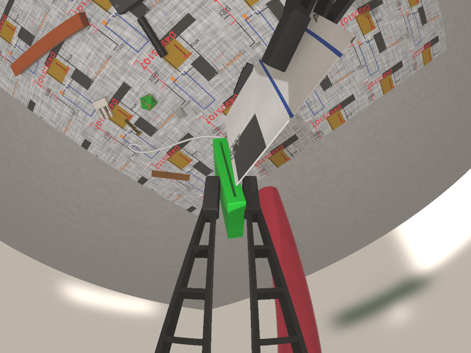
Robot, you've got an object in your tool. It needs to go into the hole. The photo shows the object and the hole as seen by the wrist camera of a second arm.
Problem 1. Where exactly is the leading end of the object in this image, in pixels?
(229, 147)
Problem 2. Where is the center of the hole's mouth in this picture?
(226, 164)
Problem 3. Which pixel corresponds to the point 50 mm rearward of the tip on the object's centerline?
(276, 77)
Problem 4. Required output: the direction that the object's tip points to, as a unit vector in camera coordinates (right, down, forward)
[-0.43, 0.57, 0.70]
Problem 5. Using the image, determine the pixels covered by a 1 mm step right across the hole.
1.6
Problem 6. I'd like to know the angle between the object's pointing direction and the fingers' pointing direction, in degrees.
12 degrees
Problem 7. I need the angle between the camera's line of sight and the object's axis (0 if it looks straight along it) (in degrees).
52 degrees
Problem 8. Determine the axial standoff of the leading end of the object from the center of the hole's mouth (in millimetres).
14.4 mm
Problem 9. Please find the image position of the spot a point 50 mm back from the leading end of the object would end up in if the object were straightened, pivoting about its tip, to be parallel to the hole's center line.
(229, 63)
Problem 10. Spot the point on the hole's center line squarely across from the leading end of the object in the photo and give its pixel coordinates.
(226, 146)
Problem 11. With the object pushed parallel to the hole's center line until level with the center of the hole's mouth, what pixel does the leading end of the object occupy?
(229, 166)
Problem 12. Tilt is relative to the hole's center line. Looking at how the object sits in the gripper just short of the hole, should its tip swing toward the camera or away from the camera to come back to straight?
Its tip should swing 7° toward the camera.
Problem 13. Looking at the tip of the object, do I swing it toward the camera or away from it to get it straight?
Toward
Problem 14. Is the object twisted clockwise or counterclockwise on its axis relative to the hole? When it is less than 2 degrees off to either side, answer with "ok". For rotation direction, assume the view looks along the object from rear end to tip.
ok
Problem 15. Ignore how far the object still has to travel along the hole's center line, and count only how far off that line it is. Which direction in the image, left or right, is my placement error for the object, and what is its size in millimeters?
Right, 1.9 mm
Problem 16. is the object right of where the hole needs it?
yes
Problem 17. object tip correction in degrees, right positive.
25
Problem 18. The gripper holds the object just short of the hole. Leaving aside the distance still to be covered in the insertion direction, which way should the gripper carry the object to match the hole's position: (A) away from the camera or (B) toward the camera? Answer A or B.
A
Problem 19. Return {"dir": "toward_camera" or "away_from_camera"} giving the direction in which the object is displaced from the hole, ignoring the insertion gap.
{"dir": "toward_camera"}
